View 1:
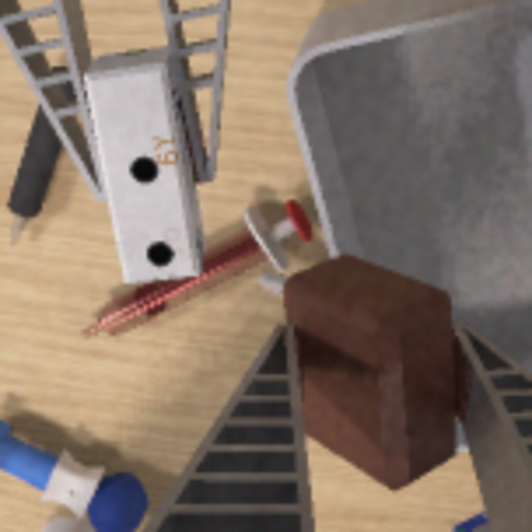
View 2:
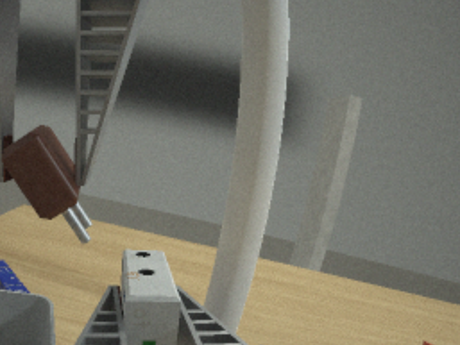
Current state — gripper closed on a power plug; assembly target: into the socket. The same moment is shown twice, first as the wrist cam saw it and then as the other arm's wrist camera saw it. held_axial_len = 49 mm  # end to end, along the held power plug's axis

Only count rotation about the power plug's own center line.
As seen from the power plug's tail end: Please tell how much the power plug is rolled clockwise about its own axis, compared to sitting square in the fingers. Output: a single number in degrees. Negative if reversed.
-9.8

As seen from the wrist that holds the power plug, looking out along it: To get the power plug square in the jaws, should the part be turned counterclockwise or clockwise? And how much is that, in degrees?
clockwise, 9.8°

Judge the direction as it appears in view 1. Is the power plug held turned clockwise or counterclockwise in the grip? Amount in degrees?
counterclockwise, 9.8°

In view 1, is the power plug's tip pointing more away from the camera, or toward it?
away
